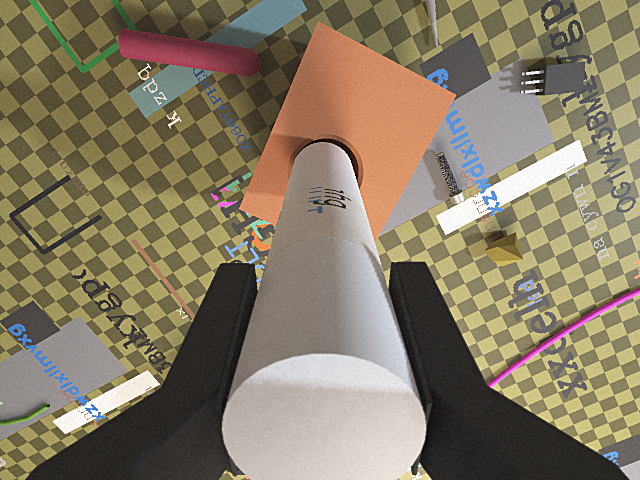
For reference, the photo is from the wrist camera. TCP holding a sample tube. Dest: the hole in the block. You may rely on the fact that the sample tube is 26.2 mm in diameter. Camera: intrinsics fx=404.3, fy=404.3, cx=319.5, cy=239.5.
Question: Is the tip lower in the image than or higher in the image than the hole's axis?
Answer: Higher
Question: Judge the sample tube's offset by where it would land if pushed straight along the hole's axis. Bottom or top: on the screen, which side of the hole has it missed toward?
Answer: top
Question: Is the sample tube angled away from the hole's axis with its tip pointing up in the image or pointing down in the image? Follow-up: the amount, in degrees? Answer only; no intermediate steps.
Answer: Up, 4 degrees
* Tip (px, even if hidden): (322, 172)
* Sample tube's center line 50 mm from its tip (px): (322, 210)
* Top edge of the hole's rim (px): (325, 138)
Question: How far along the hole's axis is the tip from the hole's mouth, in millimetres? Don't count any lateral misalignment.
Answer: Unclear from nearly end-on: about 0 to 5 mm. A side view would settle it.
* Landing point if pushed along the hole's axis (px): (322, 171)
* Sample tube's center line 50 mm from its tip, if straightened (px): (323, 199)
